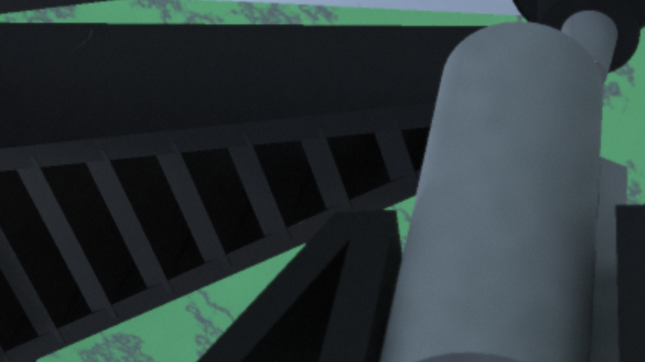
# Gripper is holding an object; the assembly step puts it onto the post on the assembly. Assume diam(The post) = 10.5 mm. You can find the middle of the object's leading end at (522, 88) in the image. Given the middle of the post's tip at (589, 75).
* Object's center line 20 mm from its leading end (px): (502, 236)
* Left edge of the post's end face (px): (571, 74)
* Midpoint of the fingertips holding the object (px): (510, 261)
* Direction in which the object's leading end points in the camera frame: [0.02, -0.56, 0.83]
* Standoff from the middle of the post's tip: 1 mm
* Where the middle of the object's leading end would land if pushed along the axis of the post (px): (523, 80)
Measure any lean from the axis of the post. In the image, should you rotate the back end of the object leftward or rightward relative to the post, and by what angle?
Rightward, 2°
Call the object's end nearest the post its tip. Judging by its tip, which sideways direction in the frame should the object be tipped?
Left
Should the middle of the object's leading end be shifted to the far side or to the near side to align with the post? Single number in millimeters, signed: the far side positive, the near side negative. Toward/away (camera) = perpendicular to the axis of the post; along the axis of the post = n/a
-1
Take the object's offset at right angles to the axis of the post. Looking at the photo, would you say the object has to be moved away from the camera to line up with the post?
No
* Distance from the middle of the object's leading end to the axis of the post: 6 mm
